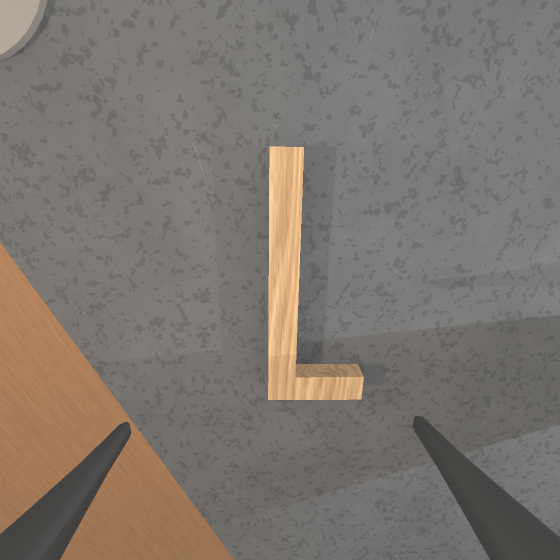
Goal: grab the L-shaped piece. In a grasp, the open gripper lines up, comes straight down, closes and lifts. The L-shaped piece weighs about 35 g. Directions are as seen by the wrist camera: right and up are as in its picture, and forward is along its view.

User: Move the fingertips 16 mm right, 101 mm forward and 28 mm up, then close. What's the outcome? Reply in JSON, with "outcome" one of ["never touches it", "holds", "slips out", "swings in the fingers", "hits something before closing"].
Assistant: {"outcome": "holds"}

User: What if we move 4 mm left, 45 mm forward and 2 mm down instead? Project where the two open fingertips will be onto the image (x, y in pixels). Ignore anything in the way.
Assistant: (171, 383) and (360, 379)

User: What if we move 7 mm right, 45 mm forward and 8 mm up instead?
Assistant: (195, 361) and (384, 358)
